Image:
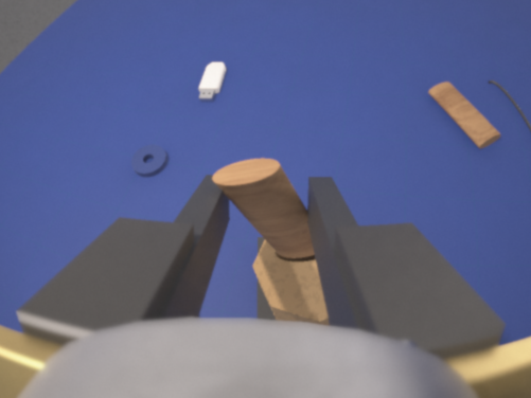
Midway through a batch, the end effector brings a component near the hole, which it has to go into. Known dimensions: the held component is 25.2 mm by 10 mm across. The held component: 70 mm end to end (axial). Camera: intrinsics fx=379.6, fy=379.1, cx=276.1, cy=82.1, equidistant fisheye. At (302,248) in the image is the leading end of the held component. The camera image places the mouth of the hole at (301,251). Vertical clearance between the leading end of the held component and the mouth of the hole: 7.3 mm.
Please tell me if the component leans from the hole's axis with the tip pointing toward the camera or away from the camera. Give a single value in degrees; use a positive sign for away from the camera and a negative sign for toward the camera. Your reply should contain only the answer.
1

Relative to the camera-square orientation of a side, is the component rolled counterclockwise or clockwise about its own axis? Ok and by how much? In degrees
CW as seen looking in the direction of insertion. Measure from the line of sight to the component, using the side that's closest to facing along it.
Clockwise, 32 degrees

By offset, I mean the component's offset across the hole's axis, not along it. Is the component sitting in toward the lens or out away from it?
in

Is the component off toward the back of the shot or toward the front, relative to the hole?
Toward the front

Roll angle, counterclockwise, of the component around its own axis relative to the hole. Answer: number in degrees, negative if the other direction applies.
-1

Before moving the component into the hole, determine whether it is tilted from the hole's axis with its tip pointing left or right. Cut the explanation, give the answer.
Right

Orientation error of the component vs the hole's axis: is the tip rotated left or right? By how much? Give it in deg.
Right, 14 degrees

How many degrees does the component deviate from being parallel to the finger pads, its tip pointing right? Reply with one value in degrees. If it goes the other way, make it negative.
20

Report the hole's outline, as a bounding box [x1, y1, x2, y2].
[275, 241, 328, 261]

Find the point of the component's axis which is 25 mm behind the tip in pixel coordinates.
(286,227)

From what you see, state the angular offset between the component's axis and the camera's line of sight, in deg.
28 degrees

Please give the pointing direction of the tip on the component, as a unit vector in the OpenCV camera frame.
[0.33, 0.71, 0.63]

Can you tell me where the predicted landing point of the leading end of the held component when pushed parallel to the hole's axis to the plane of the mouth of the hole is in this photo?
(302,253)
